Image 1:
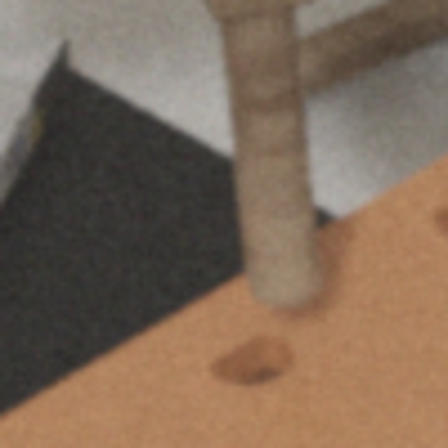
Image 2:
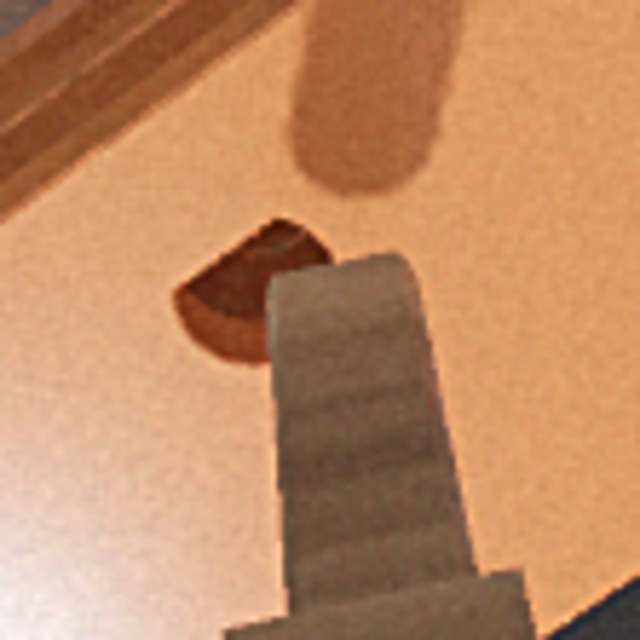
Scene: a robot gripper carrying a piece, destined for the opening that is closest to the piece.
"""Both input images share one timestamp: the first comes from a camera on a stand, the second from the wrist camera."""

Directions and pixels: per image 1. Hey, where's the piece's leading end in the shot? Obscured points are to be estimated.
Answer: (285, 289)
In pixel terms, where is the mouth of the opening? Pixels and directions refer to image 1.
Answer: (252, 358)
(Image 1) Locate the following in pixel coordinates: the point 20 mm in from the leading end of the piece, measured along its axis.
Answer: (272, 159)
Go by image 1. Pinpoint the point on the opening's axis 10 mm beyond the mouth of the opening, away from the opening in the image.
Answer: (245, 297)
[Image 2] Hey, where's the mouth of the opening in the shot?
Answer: (257, 291)
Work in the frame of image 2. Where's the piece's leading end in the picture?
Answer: (343, 297)
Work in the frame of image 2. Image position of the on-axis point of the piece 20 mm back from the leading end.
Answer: (363, 450)
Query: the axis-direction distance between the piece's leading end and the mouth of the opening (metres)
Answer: 0.008
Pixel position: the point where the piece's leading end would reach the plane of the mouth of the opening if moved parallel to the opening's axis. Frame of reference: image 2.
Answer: (336, 240)
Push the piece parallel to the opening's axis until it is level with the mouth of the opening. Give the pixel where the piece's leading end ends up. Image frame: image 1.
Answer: (290, 337)
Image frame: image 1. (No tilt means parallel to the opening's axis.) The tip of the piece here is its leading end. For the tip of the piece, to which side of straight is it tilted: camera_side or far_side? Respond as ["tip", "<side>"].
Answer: ["tip", "camera_side"]
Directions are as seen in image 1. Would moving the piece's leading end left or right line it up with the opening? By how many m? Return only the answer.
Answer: 0.005 m left
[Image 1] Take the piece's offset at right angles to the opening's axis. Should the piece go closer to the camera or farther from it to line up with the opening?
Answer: Closer
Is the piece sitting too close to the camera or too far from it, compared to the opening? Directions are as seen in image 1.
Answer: Too far
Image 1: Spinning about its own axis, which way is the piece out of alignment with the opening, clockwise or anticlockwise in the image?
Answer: It's out clockwise.
